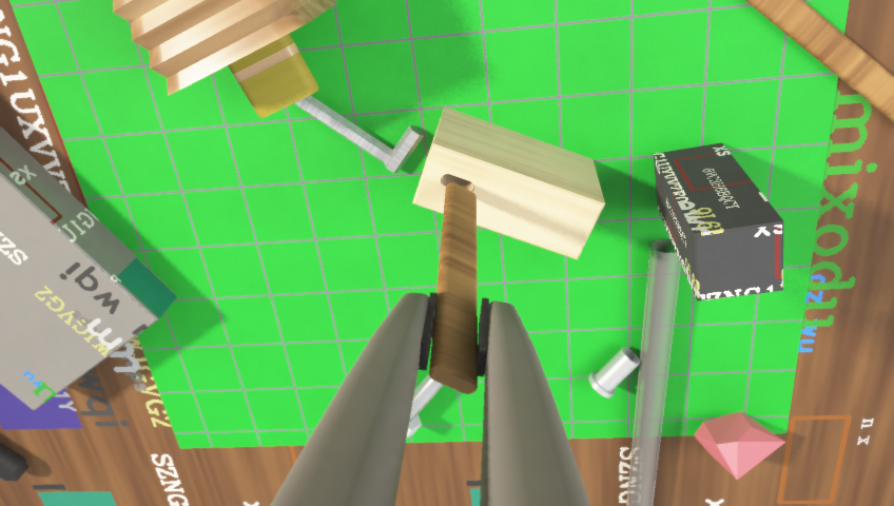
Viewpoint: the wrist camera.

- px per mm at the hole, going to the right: 3.4
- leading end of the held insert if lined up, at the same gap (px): (456, 189)
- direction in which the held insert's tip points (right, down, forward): [0.03, -0.48, 0.88]
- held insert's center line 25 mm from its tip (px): (459, 231)
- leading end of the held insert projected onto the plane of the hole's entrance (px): (462, 186)
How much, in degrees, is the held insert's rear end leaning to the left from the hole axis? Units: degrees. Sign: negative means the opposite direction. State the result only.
-3
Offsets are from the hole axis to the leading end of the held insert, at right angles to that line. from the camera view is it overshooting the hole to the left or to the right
to the right
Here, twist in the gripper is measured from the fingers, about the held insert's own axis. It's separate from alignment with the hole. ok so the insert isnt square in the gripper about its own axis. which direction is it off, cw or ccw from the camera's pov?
cw
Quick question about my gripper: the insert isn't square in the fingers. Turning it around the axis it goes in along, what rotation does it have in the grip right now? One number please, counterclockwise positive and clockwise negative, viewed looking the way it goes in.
-24°
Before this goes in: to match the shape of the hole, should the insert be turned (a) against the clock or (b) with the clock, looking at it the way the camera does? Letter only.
a
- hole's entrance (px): (457, 184)
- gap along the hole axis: 4 mm
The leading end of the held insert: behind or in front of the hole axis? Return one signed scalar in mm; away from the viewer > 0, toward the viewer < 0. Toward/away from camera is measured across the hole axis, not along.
1
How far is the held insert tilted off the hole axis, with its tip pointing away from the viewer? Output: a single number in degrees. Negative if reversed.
0
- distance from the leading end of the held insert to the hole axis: 2 mm
